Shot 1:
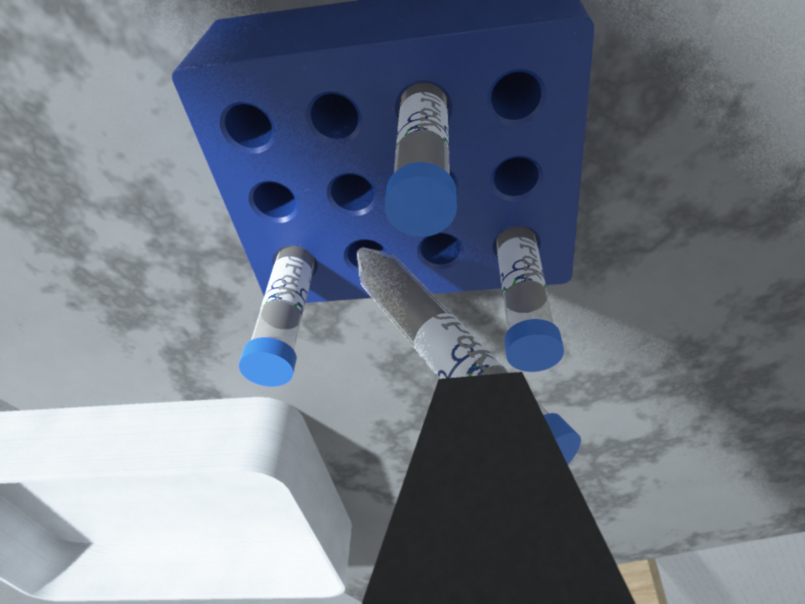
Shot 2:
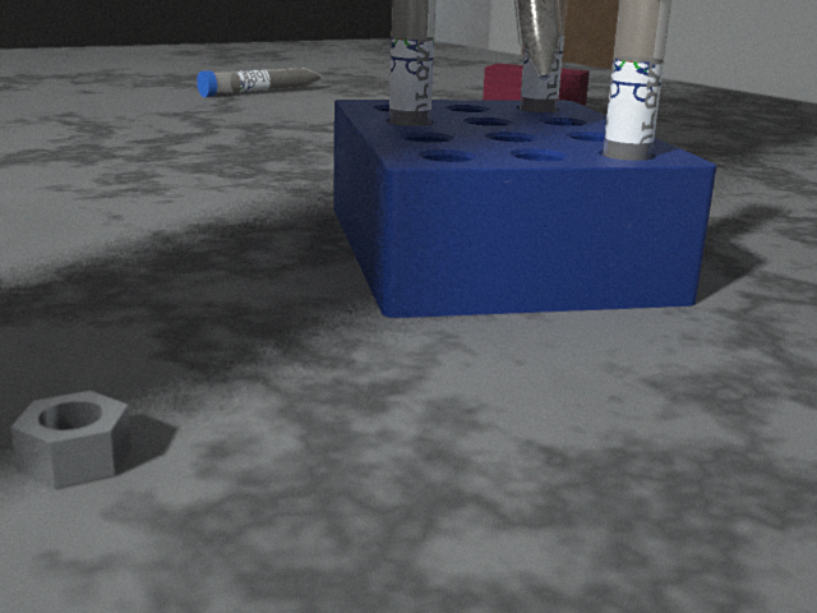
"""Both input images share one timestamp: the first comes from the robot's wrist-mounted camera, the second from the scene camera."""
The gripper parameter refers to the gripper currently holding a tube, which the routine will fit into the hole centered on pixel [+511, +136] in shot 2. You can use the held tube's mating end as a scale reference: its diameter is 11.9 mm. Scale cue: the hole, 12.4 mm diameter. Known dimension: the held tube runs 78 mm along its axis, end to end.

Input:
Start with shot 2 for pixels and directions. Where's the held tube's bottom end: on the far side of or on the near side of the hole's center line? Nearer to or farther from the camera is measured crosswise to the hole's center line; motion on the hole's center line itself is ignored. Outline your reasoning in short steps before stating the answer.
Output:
Shot 2: tip at (544, 77), hole at (511, 136)
Shot 1: tip at (362, 252), hole at (351, 195)
Let g be the gap along the axis, d the offset away from shot 2's camera, and s the offset to the right in shot 2
s ≈ 7.6 mm
In shot 2 it looks 16.1 mm out along the axis: 0.98 g + 0.18 d = 16.1
In shot 1 it looks 5.6 mm across the axis (right is positive): 1.0 d + 0.03 s = 5.6
Solving: g = 15.4 mm, d = 5.4 mm
So: Far side
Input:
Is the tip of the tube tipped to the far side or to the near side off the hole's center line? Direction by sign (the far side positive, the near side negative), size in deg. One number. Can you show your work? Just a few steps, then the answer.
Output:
If it were straight, the tube would be seen about 83° from end-on
It's seen about 113° from end-on
Its rear end leans 113 - 83 = 30° to the far side, so its tip points to the near side
So: -30
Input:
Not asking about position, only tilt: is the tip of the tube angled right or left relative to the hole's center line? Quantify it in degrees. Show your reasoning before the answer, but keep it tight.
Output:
Tip at (544, 77)
10 mm back along its center line: (541, 42)
If it were straight, that would be at (548, 38)
The difference has a component of 6.4 px left
At about 3.78 px/mm, that's 6.4 / 3.78 = 1.7 mm
Its rear end leans asin(1.7 / 10) = 10° that way, so its tip points right
So: Right, 10°
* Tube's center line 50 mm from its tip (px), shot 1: (464, 365)
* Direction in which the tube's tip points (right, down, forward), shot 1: [-0.50, -0.55, 0.67]
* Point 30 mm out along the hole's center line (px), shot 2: (519, 20)
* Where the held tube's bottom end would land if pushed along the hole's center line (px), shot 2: (539, 134)
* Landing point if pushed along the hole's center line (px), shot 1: (366, 219)
